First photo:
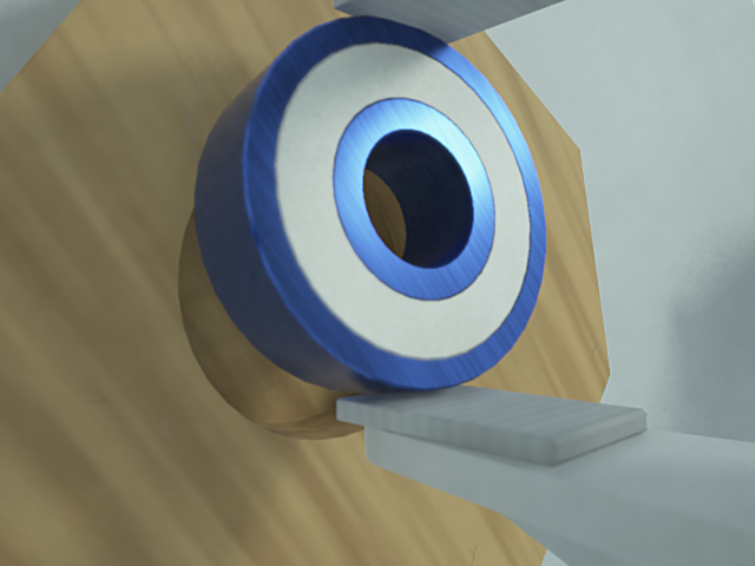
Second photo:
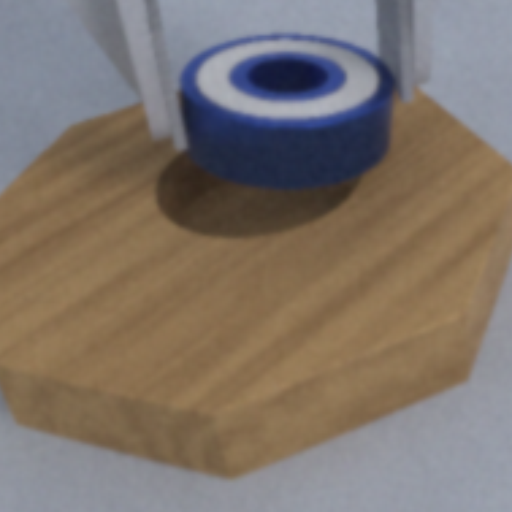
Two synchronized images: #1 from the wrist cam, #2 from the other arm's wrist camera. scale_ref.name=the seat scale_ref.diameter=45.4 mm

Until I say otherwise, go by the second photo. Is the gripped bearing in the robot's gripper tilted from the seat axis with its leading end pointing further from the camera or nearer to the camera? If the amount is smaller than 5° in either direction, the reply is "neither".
neither
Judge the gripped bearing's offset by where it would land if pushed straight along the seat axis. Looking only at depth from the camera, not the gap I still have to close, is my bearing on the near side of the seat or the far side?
It's on the far side.
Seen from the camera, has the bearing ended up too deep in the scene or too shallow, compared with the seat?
Too deep
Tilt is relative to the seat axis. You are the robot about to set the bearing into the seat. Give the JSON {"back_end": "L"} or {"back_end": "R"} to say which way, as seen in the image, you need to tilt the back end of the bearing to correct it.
{"back_end": "L"}
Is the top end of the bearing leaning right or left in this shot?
Right.
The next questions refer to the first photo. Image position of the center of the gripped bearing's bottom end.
x=356, y=225
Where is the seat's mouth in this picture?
x=333, y=281
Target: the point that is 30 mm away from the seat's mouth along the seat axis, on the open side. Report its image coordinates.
x=482, y=277
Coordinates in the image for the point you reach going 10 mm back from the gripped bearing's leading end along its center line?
x=401, y=206
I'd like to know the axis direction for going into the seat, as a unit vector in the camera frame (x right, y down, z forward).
[-0.58, 0.01, 0.81]
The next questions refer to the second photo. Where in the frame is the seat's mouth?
x=258, y=174
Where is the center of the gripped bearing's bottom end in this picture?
x=286, y=134
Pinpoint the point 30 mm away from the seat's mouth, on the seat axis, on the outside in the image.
x=236, y=48
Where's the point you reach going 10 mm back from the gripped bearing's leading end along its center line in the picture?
x=287, y=91
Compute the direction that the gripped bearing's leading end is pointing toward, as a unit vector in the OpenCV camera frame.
[-0.06, 0.83, 0.56]
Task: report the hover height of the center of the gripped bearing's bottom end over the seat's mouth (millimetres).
8
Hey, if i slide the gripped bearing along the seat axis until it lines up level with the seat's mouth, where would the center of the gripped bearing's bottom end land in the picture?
x=291, y=164
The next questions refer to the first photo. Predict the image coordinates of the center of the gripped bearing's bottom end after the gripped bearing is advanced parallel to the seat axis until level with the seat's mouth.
x=326, y=229
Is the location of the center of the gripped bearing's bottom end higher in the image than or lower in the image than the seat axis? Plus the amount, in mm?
8 mm higher
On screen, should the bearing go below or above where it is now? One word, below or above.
below
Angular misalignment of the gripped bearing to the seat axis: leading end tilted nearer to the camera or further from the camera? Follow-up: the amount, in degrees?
1° nearer
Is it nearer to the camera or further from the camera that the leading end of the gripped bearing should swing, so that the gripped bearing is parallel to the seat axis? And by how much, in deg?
1° further
